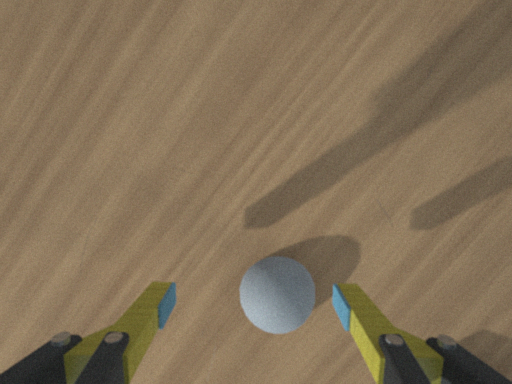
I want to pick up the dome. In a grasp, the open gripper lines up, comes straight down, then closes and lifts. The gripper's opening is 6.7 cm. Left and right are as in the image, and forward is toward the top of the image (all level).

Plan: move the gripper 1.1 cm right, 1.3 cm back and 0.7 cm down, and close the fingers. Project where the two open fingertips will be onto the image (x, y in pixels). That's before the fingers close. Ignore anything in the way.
[206, 310] and [351, 311]

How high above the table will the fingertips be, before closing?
1.4 cm

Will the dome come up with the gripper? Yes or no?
No
